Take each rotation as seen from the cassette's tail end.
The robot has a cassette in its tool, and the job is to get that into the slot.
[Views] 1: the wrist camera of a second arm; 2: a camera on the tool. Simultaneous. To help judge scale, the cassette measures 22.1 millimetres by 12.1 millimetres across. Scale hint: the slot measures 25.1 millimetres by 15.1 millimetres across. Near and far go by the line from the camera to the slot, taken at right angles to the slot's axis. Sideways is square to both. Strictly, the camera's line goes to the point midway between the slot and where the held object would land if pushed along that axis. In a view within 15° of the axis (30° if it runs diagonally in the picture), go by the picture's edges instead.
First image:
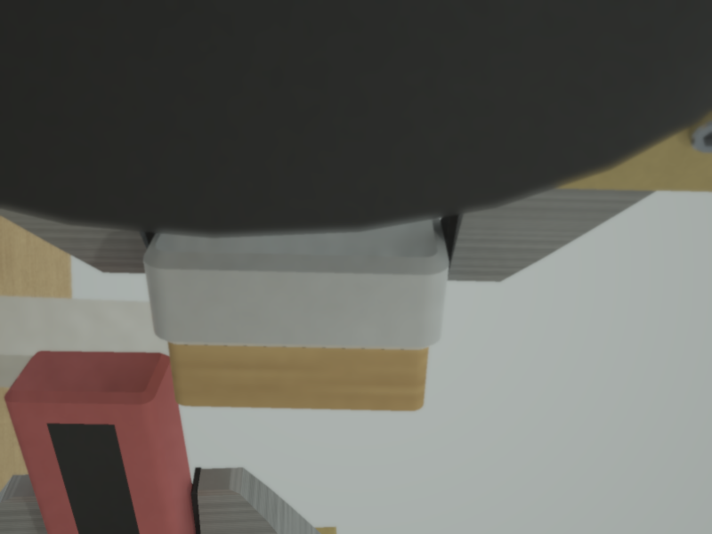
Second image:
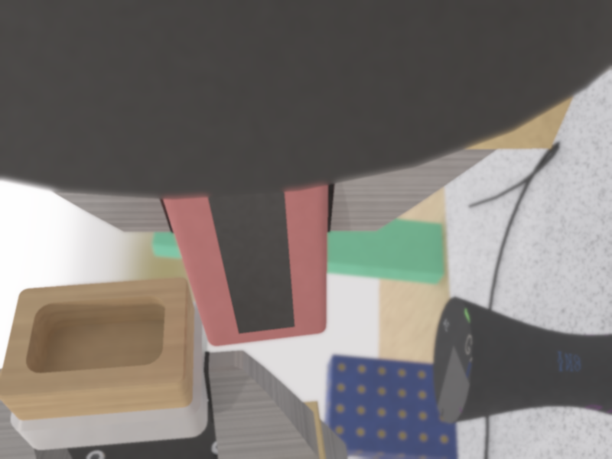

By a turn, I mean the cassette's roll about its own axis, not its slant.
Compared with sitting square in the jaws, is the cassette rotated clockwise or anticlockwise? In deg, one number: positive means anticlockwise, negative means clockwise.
6.3
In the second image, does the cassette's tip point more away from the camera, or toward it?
Away
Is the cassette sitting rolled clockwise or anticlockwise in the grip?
Anticlockwise
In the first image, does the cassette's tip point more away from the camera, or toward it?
Toward
